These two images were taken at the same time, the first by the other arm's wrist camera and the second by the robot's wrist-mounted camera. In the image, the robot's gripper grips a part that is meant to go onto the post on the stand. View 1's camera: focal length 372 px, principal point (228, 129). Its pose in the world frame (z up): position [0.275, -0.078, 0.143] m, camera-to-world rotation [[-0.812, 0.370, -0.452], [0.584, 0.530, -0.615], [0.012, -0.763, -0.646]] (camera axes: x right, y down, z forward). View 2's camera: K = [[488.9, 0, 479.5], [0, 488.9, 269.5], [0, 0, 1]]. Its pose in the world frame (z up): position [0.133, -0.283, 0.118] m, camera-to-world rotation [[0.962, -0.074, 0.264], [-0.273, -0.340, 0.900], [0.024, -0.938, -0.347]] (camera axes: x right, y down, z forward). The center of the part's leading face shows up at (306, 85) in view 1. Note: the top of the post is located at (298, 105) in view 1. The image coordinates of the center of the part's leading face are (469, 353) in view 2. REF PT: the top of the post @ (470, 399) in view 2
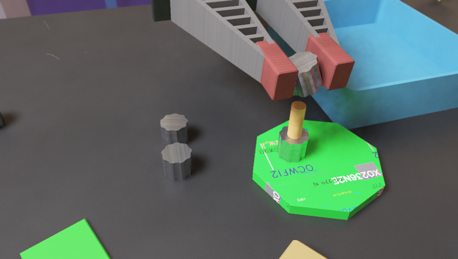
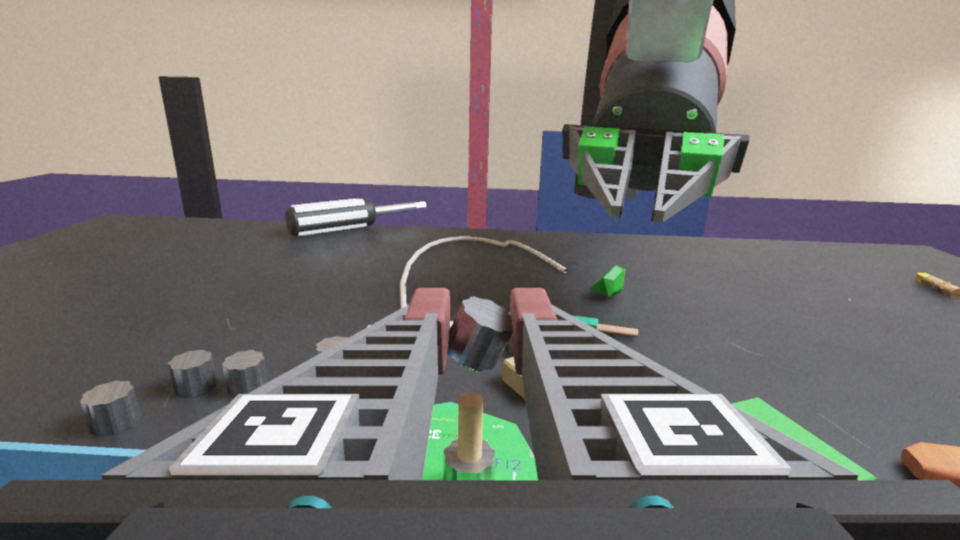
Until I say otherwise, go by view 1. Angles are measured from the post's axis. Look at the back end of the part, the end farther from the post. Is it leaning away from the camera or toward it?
Toward it
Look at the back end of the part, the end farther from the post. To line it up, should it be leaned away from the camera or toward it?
Away
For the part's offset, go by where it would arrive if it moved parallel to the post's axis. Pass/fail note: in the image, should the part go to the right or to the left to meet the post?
To the left
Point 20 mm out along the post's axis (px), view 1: (305, 68)
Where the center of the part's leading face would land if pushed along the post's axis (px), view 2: (469, 393)
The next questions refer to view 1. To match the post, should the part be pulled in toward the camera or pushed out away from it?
Pushed out
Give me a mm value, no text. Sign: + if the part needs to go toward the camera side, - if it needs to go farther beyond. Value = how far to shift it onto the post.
-2.1
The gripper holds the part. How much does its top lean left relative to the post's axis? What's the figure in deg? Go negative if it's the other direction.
20
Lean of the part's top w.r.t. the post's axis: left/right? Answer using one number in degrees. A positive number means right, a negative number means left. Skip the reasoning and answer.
-20
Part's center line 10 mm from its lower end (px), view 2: (484, 323)
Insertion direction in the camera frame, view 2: [-0.02, 0.94, 0.35]
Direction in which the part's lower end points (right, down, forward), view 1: [0.36, 0.66, 0.66]
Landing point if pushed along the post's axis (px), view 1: (302, 108)
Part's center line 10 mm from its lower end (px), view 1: (301, 68)
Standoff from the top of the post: 12.8 mm
